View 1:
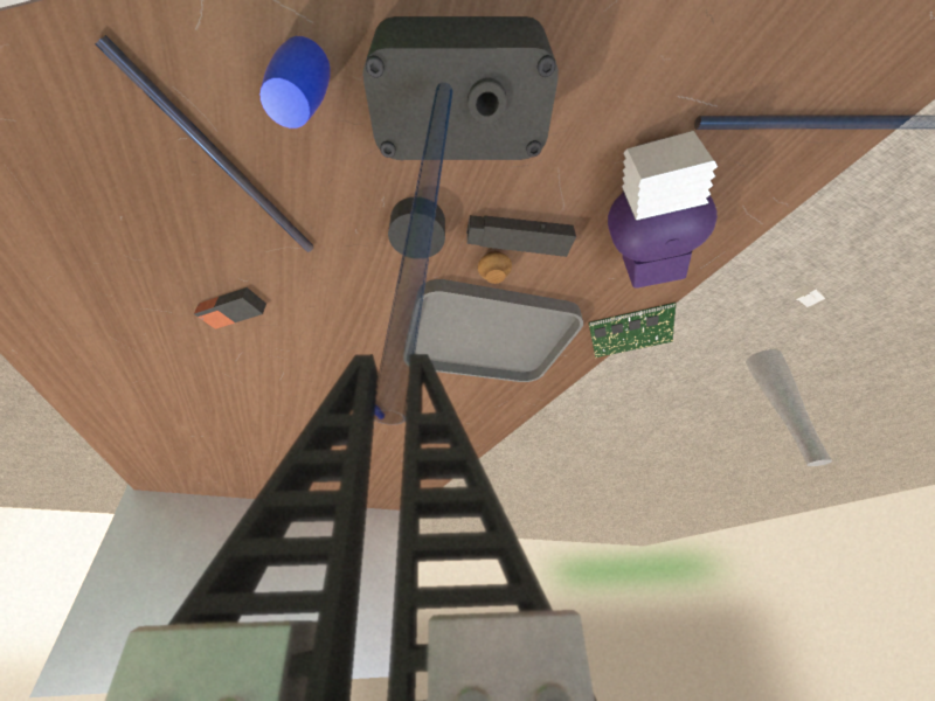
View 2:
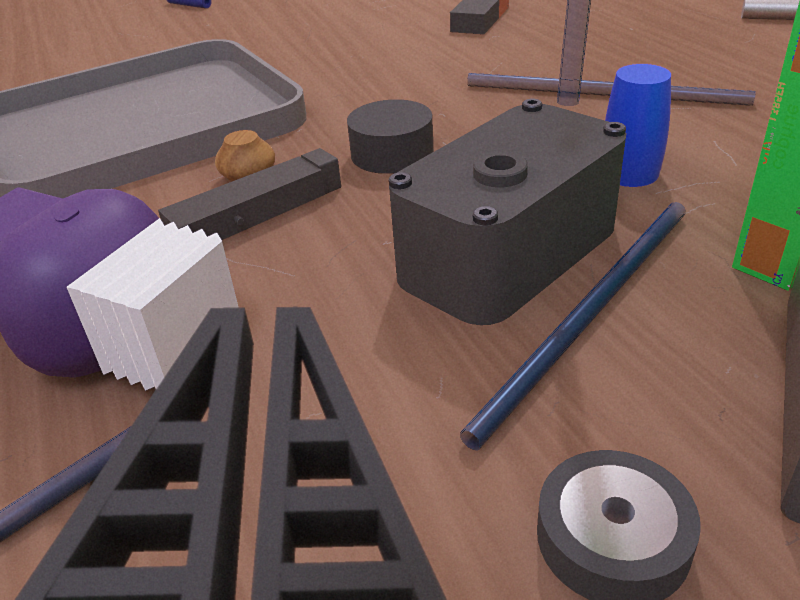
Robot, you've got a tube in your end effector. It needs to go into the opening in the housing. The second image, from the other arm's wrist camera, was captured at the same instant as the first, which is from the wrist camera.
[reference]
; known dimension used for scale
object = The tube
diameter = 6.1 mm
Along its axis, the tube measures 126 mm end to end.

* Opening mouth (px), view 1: (487, 104)
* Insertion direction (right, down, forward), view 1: [-0.01, -0.82, 0.57]
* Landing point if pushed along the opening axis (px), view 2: (564, 151)
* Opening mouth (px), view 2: (500, 162)
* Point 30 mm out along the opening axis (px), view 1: (491, 143)
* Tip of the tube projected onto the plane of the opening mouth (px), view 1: (444, 73)
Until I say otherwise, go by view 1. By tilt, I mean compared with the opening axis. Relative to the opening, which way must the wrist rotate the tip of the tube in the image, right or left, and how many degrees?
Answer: Left, 4 degrees
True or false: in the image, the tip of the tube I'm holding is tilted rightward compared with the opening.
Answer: True
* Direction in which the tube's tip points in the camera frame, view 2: [0.02, 0.82, 0.58]
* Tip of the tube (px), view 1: (444, 91)
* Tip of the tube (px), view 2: (567, 102)
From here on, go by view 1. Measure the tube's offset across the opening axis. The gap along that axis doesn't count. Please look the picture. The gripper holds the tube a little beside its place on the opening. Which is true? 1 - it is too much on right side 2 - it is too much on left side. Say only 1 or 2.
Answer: 2
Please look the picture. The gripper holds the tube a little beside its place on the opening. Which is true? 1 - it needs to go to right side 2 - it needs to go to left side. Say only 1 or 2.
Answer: 1
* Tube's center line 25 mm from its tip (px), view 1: (438, 127)
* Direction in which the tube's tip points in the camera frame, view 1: [0.05, -0.82, 0.57]
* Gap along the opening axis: 15.3 mm
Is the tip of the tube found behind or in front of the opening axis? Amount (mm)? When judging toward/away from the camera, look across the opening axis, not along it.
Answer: 11.6 mm in front
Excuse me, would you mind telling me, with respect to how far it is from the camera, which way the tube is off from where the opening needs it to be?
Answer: Too near the camera
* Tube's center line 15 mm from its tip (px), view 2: (573, 48)
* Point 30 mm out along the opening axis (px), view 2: (502, 61)
